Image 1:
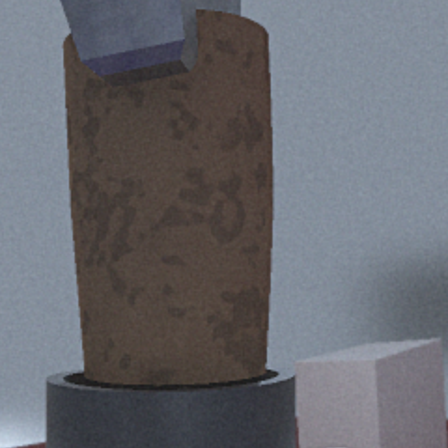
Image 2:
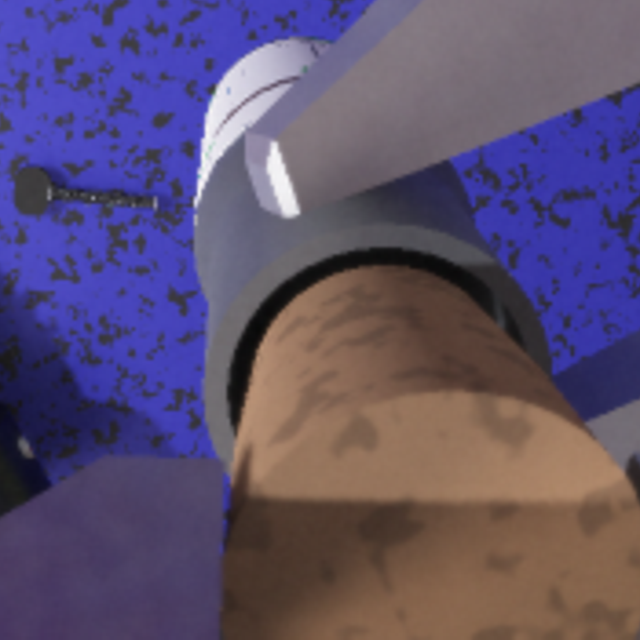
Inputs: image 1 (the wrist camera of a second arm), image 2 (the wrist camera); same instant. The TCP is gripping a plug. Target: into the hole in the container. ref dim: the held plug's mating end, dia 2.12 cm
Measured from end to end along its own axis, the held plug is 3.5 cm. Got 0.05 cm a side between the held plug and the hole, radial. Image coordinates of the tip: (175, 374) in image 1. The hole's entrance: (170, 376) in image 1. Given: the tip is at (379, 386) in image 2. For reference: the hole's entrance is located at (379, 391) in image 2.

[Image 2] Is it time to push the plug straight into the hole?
Yes. It's lined up and straight, so slide it straight in.
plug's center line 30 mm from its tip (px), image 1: (167, 89)
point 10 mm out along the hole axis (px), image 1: (169, 280)
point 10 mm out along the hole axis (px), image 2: (393, 436)
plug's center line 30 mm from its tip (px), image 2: (427, 551)
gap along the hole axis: 0.0002 m
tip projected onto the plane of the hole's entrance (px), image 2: (379, 385)
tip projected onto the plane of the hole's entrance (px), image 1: (175, 376)
